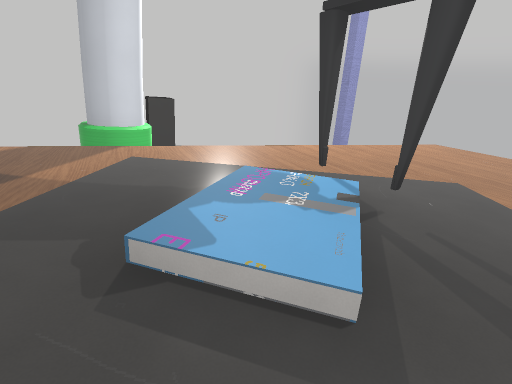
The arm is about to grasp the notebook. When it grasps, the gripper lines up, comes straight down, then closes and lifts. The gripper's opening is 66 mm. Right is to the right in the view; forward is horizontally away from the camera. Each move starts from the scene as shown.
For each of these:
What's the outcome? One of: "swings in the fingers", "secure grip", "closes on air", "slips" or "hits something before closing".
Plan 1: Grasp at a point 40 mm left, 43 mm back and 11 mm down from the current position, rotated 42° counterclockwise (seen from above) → hits something before closing
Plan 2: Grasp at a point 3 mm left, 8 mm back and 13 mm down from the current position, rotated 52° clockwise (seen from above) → hits something before closing
